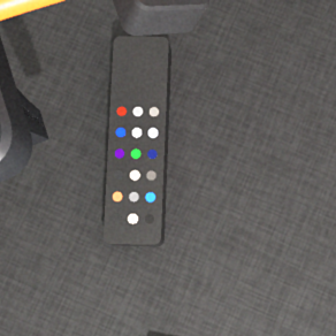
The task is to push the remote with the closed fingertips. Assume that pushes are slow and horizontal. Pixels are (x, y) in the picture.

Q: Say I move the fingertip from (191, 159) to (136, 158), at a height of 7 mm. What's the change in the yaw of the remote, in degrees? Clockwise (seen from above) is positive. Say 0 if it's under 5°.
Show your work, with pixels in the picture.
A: In the picture, it goes mostly left.
The center of mass is at (138, 140).
The push's line passes below the center of mass.
Pushing left, below the center of mass, turns it clockwise.
Answer: 17
